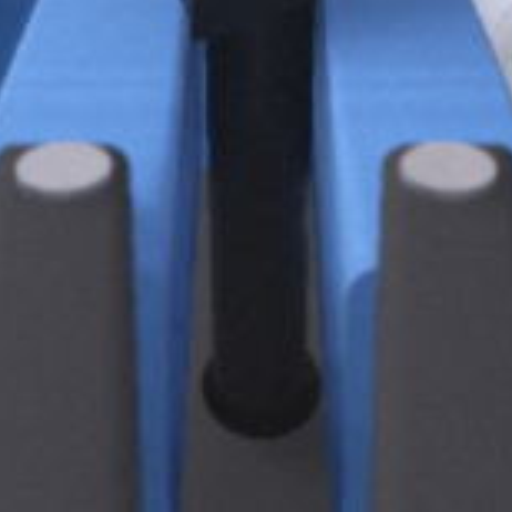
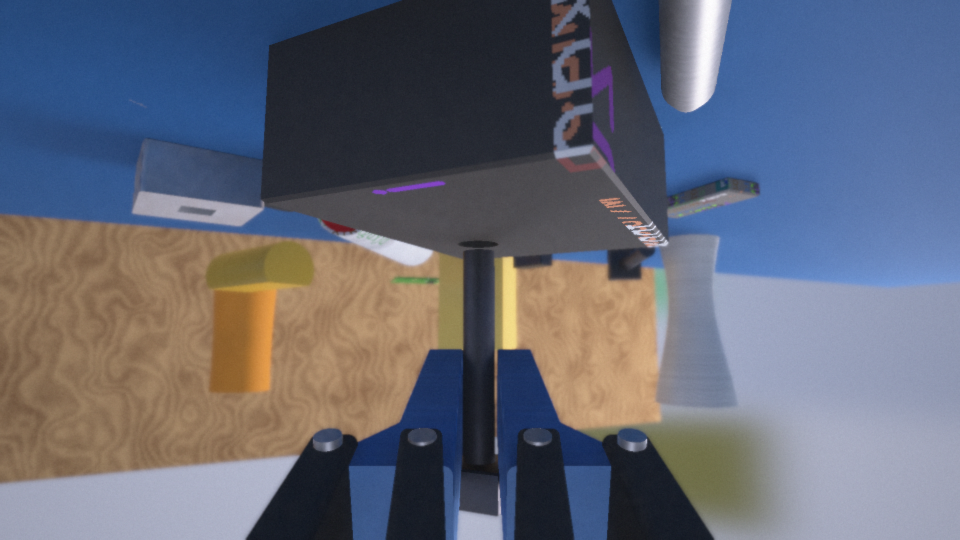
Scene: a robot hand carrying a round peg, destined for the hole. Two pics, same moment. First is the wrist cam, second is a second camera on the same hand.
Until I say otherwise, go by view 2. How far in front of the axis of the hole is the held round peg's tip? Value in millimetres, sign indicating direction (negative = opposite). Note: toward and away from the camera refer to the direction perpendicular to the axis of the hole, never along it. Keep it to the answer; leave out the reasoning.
-0.1
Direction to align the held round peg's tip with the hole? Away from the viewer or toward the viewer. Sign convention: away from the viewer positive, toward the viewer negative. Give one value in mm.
-0.1
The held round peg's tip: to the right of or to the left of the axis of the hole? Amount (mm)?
0.2 mm right
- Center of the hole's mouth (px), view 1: (261,383)
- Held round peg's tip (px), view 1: (259,368)
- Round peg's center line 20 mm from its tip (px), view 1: (259,211)
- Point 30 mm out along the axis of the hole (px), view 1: (262,141)
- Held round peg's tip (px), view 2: (478,251)
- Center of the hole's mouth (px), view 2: (478,244)
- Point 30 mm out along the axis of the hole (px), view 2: (477,365)
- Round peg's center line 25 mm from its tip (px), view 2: (478,352)
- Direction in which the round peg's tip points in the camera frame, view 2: [0.00, -0.99, 0.13]
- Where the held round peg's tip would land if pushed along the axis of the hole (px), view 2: (479,244)
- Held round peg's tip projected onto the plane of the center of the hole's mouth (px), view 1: (258,382)
